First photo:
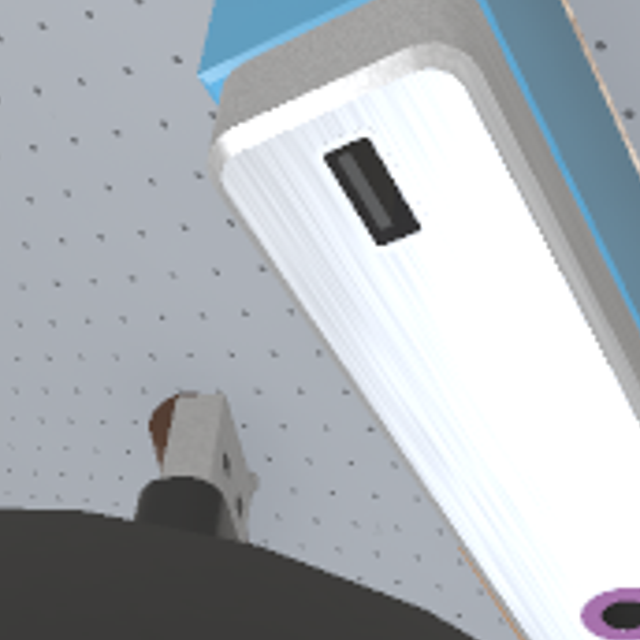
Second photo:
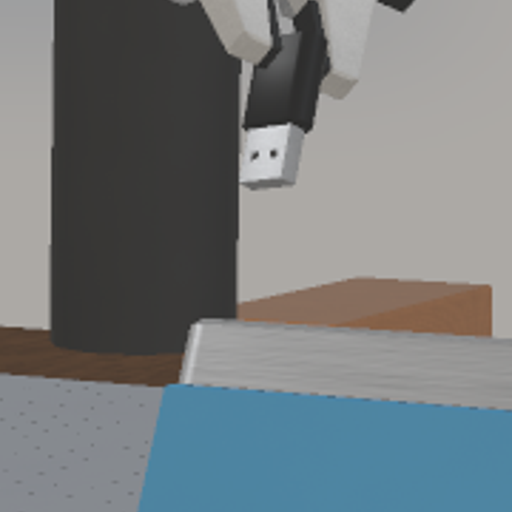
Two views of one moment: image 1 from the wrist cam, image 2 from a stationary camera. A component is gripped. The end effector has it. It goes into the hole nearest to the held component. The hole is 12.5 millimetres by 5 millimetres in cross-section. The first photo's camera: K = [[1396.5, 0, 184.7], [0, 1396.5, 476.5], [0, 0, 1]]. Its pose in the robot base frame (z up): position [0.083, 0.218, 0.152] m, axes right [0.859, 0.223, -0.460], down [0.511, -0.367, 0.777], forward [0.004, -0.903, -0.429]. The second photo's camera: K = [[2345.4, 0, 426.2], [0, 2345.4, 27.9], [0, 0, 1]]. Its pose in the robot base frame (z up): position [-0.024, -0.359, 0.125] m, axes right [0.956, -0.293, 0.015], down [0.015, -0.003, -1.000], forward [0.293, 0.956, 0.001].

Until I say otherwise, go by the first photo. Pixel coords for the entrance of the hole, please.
(373, 193)
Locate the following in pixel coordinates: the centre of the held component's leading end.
(216, 441)
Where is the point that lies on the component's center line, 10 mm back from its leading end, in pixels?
(201, 523)
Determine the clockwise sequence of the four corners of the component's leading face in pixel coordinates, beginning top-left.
(176, 395), (225, 390), (254, 486), (207, 489)
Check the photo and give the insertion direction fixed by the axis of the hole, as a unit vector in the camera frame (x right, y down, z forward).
[0.13, -0.73, 0.68]
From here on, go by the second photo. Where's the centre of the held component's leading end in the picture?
(266, 184)
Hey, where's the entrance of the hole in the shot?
(266, 340)
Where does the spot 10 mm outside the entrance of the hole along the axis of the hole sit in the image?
(275, 293)
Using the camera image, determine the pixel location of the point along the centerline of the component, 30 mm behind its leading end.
(291, 49)
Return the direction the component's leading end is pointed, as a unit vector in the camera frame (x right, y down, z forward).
[-0.15, 0.91, -0.39]
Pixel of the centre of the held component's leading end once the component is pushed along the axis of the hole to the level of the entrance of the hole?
(239, 317)
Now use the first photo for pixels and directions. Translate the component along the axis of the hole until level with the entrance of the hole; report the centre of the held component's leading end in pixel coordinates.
(247, 249)
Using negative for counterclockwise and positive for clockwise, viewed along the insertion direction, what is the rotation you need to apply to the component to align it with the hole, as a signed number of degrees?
-18°
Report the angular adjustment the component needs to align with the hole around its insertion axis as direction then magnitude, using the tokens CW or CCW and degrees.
CCW 18
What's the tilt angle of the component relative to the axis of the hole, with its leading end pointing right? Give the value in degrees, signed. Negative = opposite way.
1
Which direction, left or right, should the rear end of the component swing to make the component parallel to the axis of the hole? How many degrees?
Right, 1 degree
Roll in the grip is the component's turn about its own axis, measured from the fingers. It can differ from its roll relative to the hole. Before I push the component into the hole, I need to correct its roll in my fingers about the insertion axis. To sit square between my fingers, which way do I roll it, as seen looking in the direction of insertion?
Clockwise
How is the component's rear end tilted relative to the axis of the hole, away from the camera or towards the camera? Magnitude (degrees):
Towards, 1 degree
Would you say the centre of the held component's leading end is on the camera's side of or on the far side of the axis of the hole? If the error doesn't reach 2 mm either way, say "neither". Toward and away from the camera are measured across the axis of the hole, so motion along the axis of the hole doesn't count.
Far side
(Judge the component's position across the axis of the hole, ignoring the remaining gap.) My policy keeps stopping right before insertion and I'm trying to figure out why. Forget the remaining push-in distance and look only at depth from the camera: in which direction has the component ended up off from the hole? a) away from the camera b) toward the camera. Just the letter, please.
a
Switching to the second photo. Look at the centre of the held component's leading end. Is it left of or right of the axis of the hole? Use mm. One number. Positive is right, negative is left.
-6
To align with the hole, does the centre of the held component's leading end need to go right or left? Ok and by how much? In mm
Right, 6 mm
